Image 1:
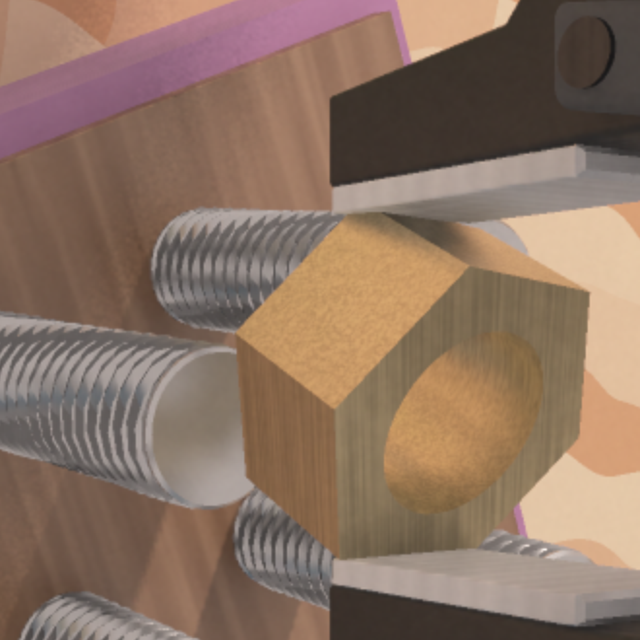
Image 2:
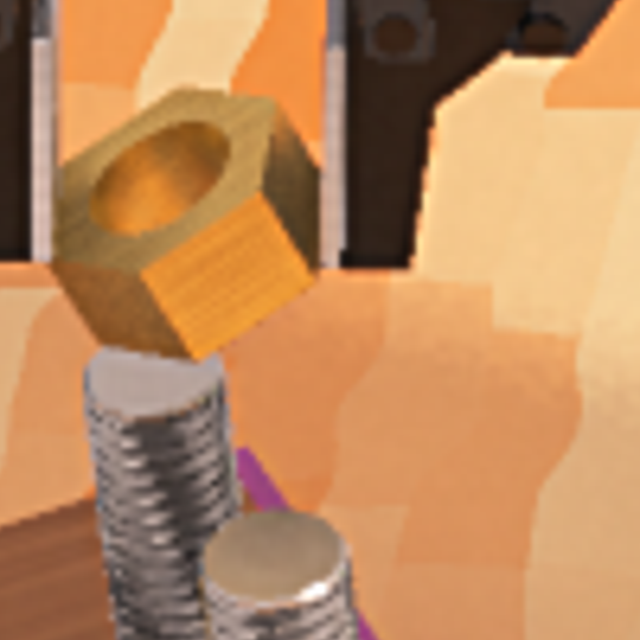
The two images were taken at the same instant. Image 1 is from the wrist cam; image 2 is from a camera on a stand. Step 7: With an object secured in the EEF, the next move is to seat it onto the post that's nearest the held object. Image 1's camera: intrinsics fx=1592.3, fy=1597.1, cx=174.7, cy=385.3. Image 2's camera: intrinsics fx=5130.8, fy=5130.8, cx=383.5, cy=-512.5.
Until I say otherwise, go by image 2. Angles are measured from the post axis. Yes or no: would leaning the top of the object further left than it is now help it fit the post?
no
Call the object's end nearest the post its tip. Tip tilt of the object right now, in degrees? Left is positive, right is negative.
-21°
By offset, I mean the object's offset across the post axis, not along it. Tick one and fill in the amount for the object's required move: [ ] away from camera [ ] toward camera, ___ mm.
Away from camera, 5 mm
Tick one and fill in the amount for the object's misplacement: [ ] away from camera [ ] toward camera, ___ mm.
Toward camera, 5 mm
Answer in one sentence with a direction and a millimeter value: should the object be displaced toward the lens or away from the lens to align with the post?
It should be displaced 5 mm away from the lens.
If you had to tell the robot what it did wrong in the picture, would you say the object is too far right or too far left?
I'd say it's too far right.
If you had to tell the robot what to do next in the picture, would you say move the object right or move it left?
I'd say move it left.
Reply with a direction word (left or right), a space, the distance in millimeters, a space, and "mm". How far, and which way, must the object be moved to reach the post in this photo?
left 8 mm
